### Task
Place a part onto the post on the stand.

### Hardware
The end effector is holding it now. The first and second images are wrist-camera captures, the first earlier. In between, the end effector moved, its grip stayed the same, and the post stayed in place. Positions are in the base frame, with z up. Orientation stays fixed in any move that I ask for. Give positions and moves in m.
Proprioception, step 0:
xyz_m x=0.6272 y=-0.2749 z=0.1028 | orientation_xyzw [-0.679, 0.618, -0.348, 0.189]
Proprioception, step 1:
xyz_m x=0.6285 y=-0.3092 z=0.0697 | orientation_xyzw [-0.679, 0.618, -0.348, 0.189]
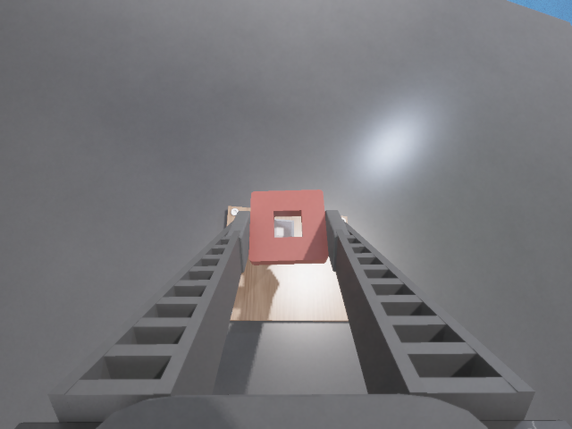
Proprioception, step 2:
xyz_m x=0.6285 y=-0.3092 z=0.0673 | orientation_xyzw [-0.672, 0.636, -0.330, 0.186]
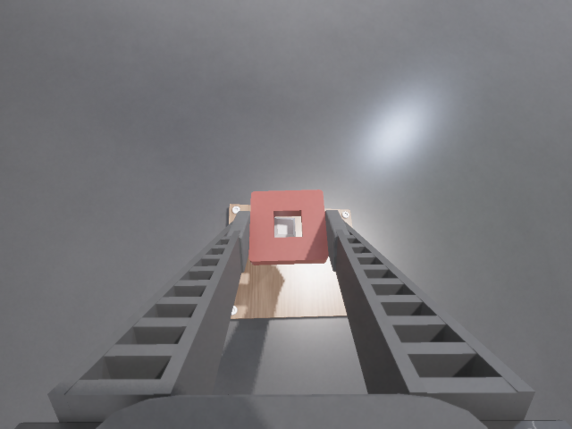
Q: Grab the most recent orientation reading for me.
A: [-0.672, 0.636, -0.330, 0.186]
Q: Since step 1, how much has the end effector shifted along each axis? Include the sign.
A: x=0.0000 y=0.0000 z=-0.0024
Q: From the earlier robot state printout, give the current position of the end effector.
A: x=0.6285 y=-0.3092 z=0.0673
